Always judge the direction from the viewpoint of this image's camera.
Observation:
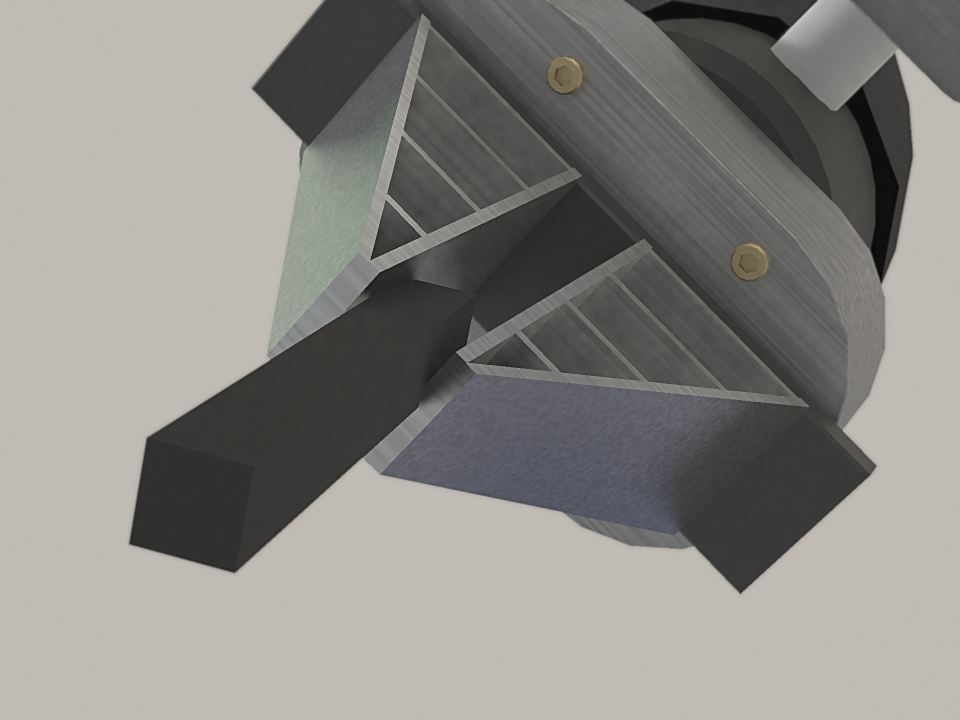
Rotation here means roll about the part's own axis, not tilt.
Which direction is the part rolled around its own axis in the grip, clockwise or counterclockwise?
counterclockwise

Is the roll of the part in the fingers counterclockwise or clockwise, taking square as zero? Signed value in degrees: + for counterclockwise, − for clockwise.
31.5
